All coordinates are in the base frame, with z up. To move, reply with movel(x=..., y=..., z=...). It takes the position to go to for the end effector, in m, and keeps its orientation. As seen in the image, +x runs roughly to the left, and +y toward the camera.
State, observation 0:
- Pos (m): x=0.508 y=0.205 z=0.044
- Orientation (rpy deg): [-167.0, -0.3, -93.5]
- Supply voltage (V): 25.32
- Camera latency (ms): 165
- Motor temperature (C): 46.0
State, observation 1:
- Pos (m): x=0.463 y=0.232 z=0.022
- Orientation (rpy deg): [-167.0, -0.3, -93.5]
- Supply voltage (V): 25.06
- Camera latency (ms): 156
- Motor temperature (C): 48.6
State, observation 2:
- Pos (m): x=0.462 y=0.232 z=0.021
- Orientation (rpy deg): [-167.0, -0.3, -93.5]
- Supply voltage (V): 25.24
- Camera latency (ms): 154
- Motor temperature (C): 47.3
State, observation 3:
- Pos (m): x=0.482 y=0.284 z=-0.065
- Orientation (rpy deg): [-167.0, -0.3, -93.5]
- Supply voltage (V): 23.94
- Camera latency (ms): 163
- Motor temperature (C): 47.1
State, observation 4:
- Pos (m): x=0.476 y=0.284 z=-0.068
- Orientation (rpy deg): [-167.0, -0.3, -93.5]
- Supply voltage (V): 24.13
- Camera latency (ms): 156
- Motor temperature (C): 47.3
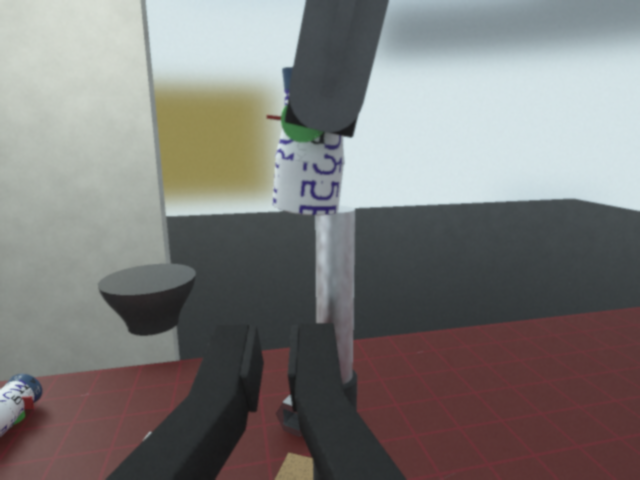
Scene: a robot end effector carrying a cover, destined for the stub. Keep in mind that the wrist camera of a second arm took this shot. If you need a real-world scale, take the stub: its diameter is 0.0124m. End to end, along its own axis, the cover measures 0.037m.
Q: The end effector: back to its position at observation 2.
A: movel(x=0.462, y=0.232, z=0.021)
